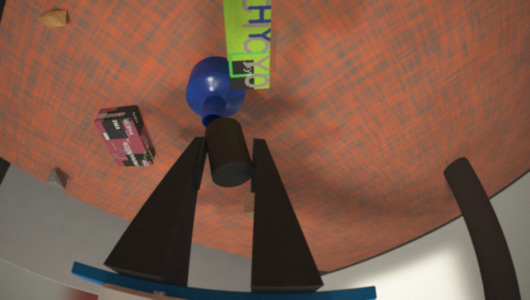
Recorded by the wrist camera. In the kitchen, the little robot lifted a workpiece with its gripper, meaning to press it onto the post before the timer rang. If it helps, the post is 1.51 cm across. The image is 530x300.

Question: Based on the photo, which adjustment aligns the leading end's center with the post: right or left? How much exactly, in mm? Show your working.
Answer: Leading end at [223, 131], post at [213, 121]
Gap along the axis ≈ 14.7 mm
Pushed straight on, it lands at [223, 114]
Its miss has a component of 10.2 px right
Scale that way ≈ 1.6 px/mm
Offset = 10.2 / 1.6 = 6.4 mm
Answer: left, 6.4 mm
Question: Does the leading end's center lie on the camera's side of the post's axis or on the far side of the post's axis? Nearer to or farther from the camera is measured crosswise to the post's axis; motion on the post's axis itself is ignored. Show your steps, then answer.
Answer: Leading end at [223, 131], post at [213, 121]
Gap along the axis ≈ 14.7 mm
Pushed straight on, it lands at [223, 114]
Its miss has a component of 7.6 px towards the camera
Scale that way ≈ 1.2 px/mm
Offset = 7.6 / 1.2 = 6.3 mm
Answer: camera's side
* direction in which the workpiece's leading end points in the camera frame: [-0.26, -0.74, 0.62]
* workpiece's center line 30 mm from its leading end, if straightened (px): [222, 173]
